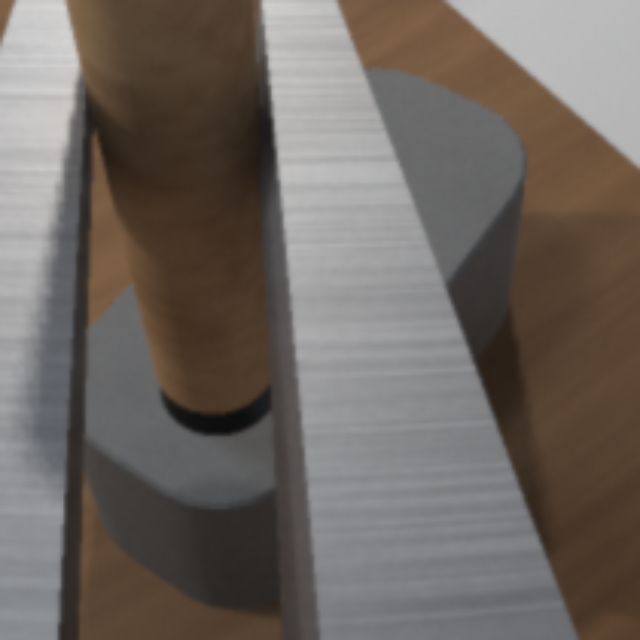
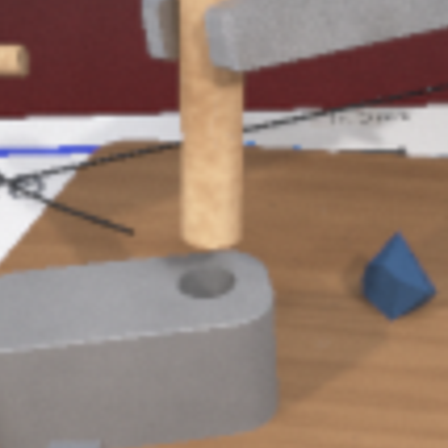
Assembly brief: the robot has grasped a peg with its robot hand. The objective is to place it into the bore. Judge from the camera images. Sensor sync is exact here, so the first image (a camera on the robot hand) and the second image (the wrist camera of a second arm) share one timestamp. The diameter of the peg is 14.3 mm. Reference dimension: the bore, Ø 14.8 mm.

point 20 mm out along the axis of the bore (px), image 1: (207, 297)
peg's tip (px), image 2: (211, 235)
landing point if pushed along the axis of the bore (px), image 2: (215, 276)
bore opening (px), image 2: (206, 282)
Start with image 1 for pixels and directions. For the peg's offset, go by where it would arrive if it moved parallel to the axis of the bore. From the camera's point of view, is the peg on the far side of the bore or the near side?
The near side
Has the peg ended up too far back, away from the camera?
No
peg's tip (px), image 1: (214, 357)
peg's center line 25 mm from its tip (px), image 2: (212, 139)
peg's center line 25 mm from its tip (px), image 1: (198, 255)
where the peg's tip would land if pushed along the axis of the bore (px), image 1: (222, 407)
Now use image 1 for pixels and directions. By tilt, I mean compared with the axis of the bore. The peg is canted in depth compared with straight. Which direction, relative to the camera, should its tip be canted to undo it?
Toward the camera
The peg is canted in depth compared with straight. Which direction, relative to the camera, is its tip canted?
Away from the camera
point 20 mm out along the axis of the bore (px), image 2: (200, 213)
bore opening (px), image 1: (219, 384)
